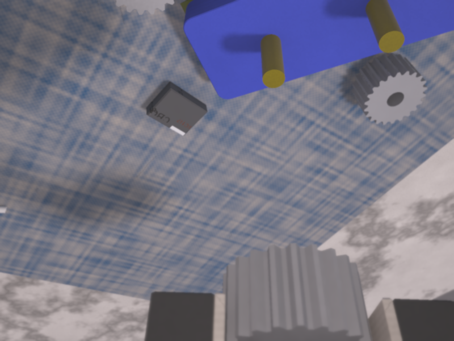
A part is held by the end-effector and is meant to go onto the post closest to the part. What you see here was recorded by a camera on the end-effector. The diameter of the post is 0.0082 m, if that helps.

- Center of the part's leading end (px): (289, 278)
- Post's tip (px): (273, 79)
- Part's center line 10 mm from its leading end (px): (293, 321)
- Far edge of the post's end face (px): (274, 88)
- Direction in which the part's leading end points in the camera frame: [0.02, -0.76, 0.66]
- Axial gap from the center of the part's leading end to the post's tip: 79.9 mm
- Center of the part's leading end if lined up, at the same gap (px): (291, 287)
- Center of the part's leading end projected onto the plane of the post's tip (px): (272, 68)
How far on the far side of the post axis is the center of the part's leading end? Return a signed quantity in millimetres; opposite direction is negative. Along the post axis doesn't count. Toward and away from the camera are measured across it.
-4.7
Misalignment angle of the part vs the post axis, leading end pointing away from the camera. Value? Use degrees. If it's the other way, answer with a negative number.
0
